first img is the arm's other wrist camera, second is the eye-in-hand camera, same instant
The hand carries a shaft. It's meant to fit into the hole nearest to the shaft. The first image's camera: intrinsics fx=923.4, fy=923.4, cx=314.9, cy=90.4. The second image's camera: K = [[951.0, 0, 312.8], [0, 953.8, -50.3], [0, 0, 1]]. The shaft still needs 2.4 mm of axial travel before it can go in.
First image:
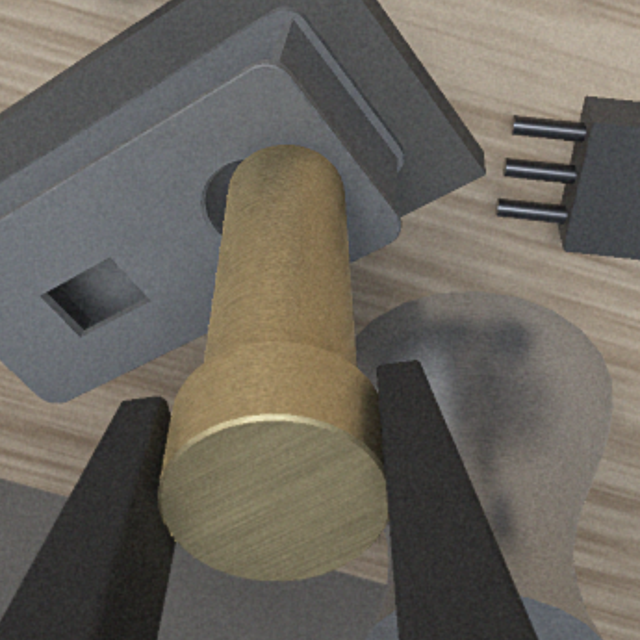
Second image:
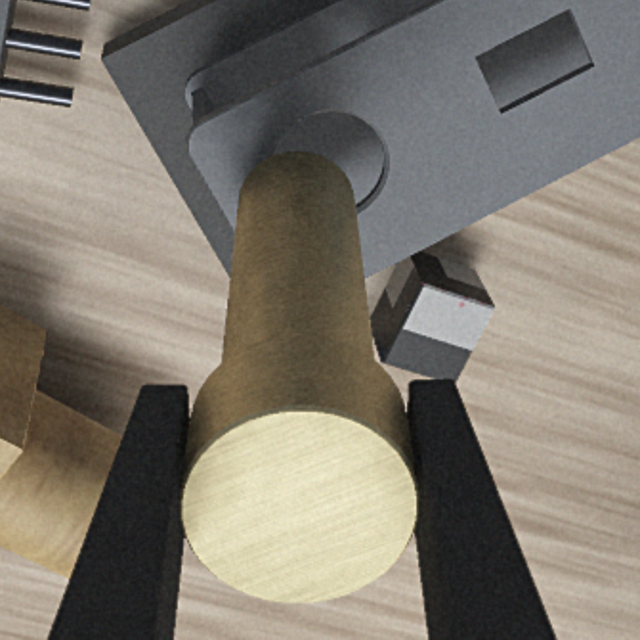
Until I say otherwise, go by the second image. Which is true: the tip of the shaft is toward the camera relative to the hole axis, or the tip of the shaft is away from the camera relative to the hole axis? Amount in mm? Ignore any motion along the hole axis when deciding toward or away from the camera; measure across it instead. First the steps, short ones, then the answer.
The second image: tip at (296, 200), hole at (329, 167)
The first image: tip at (286, 191), hole at (260, 209)
Let g be the gap along the axis, d the offset away from the second image's camera, and s the offset to the right in the second image
s ≈ -8.5 mm
In the second image it looks 4.1 mm out along the axis: 0.47 g + 0.88 d + 0.04 s = 4.1
In the first image it looks -5.1 mm out along the axis: 0.59 g - 0.63 d + 0.5 s = -5.1
Solving: g = 2.5 mm, d = 3.7 mm
Answer: Away, 3.7 mm
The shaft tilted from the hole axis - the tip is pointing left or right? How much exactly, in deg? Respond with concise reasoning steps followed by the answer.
Tip at (296, 200)
50 mm back along its center line: (298, 363)
If it were straight, that would be at (336, 357)
The difference has a component of 38.4 px left
At about 6.42 px/mm, that's 38.4 / 6.42 = 6.0 mm
Its rear end leans asin(6.0 / 50) = 7° that way, so its tip points right
Answer: Right, 7 degrees
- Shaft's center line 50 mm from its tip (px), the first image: (280, 358)
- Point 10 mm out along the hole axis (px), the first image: (252, 238)
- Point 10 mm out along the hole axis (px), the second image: (337, 190)
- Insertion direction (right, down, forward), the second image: [-0.14, -0.24, 0.96]
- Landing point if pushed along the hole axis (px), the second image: (295, 194)
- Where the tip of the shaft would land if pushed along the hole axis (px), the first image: (288, 184)
